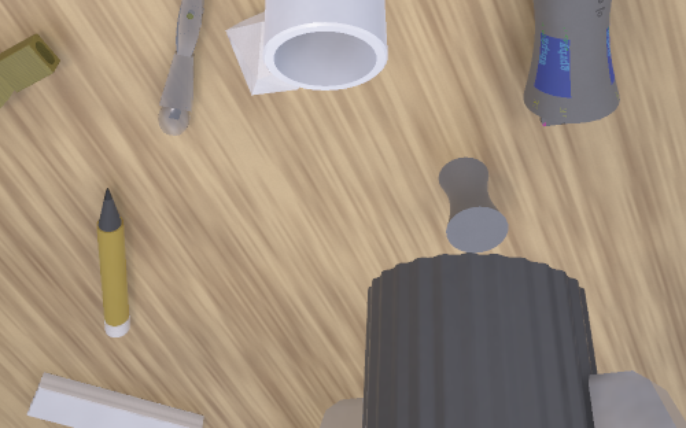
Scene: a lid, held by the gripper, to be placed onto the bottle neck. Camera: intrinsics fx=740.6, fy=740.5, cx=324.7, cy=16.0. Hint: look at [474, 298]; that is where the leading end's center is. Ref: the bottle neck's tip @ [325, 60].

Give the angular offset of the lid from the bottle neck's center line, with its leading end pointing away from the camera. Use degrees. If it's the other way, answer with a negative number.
6

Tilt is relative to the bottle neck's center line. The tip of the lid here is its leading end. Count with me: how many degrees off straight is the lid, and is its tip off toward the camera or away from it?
6 degrees, away from the camera.

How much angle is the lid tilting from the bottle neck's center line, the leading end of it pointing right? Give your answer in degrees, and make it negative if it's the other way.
4

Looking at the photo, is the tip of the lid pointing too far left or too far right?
It's pointing too far right.

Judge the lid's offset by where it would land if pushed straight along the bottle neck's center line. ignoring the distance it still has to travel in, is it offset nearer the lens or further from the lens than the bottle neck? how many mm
further from the lens, 6.0 mm

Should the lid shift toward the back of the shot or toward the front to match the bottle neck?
Toward the front
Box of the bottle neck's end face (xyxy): [262, 24, 387, 91]
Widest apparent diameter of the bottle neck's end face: 125 px
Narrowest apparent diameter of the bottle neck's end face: 67 px
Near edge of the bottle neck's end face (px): [318, 24]
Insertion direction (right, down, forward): [0.00, -0.81, 0.58]
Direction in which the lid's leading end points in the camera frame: [0.08, -0.75, 0.66]
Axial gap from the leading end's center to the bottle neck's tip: 23.8 mm
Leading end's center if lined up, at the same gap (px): [325, 284]
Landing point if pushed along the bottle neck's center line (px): [449, 81]
